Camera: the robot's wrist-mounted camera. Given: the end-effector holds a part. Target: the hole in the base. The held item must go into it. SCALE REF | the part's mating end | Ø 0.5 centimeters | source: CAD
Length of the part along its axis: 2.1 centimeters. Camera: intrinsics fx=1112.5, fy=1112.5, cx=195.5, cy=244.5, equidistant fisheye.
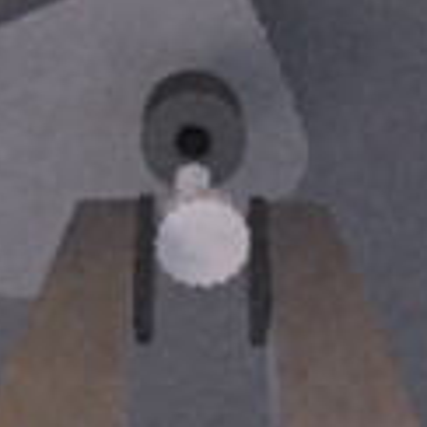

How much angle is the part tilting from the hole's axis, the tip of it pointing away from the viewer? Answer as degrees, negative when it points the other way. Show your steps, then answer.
Tip at (192, 180)
20 mm back along its center line: (202, 239)
If it were straight, that would be at (194, 240)
The difference has a component of 0.2 px toward the viewer
At about 7.26 px/mm, that's 0.2 / 7.26 = 0.0 mm
Its tail end leans asin(0.0 / 20) = 0° that way
Final answer: 0

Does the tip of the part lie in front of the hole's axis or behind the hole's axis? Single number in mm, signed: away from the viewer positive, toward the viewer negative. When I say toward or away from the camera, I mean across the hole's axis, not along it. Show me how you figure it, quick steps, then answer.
Tip at (192, 180), hole at (193, 143)
Gap along the axis ≈ 26.3 mm
Pushed straight in, it lands at (190, 119)
Its miss has a component of 24.0 px toward the viewer
Scale that way ≈ 5.75 px/mm
Offset = 24.0 / 5.75 = 4.2 mm
Final answer: -4.2

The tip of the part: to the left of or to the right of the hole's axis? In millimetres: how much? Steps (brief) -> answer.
Tip at (192, 180), hole at (193, 143)
Gap along the axis ≈ 26.3 mm
Pushed straight in, it lands at (190, 119)
Its miss has a component of 2.3 px to the left
Scale that way ≈ 6.11 px/mm
Offset = 2.3 / 6.11 = 0.4 mm
Final answer: Left, 0.4 mm

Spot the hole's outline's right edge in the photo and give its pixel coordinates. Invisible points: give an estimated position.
(211, 142)

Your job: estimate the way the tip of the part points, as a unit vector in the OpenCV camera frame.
[-0.07, -0.43, 0.90]

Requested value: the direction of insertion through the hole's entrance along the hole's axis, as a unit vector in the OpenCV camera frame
[-0.02, -0.43, 0.90]

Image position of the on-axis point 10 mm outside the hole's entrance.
(194, 165)
